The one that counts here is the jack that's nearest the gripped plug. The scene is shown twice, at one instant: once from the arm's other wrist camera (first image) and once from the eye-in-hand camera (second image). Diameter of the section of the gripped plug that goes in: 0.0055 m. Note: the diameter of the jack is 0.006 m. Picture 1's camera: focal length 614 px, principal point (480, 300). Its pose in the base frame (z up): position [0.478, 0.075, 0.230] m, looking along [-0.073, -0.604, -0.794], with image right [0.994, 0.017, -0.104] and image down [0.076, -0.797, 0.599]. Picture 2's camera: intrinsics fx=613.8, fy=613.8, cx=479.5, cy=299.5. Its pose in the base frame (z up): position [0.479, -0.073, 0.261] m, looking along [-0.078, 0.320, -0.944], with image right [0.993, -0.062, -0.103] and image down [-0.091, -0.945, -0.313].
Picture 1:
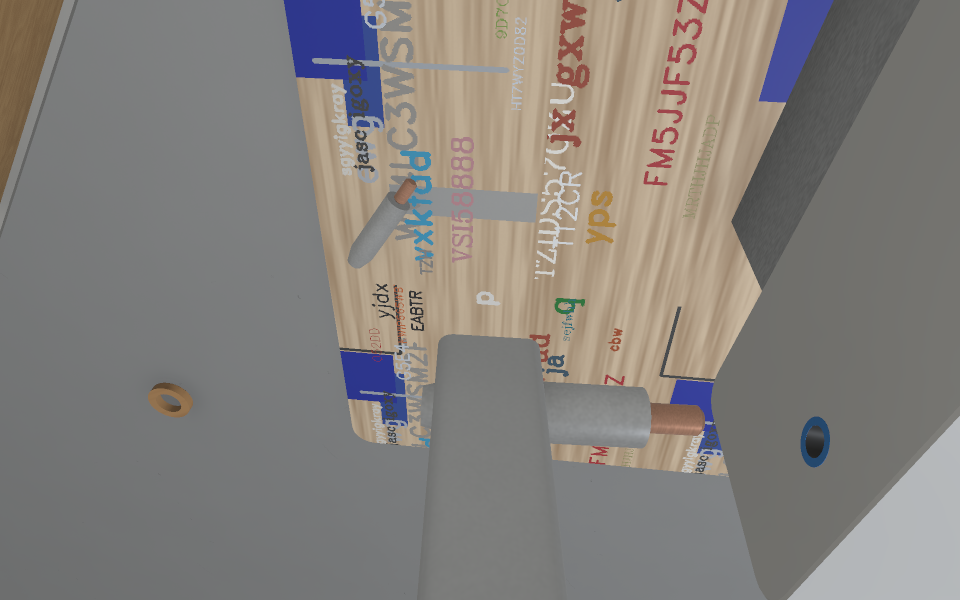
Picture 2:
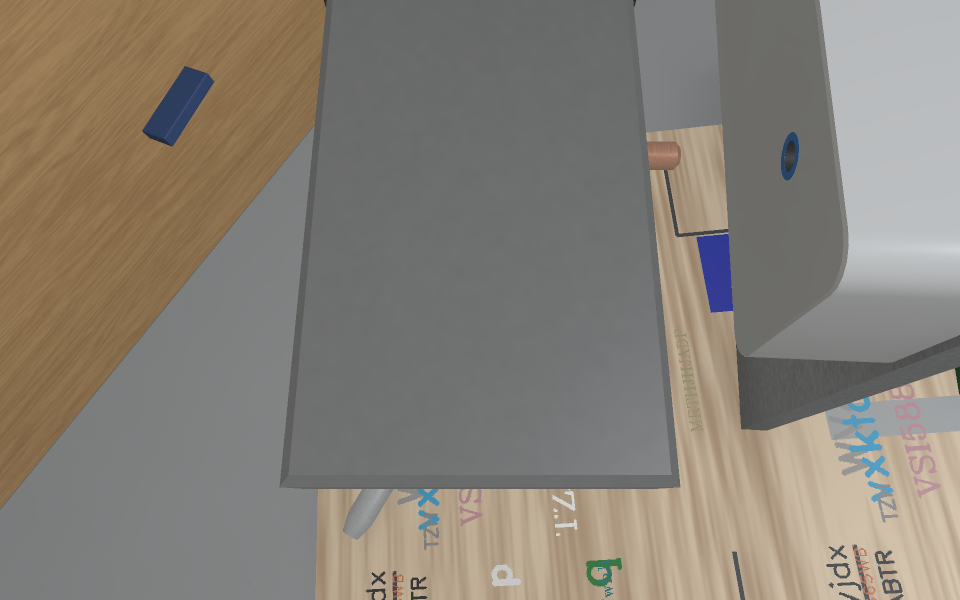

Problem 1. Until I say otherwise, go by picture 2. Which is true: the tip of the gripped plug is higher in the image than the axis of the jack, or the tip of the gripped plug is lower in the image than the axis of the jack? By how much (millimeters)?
0.0 mm

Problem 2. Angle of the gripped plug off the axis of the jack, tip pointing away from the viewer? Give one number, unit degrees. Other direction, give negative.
+7.2

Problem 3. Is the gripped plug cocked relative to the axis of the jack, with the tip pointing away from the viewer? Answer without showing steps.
yes

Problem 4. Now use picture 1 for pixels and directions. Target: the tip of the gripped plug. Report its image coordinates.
(700, 420)

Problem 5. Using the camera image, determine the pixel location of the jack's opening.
(814, 441)

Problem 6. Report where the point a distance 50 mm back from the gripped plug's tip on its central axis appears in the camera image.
(425, 405)

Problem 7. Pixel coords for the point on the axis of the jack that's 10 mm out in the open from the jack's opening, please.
(761, 431)

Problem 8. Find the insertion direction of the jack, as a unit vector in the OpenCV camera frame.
[0.98, 0.18, 0.01]

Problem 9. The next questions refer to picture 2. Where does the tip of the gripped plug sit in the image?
(677, 155)

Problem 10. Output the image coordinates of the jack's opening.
(789, 156)

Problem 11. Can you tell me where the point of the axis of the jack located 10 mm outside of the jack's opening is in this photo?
(736, 156)

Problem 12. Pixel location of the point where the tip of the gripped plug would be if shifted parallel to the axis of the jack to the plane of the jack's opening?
(789, 156)

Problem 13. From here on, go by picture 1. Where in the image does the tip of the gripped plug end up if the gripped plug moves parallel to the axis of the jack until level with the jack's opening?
(814, 441)
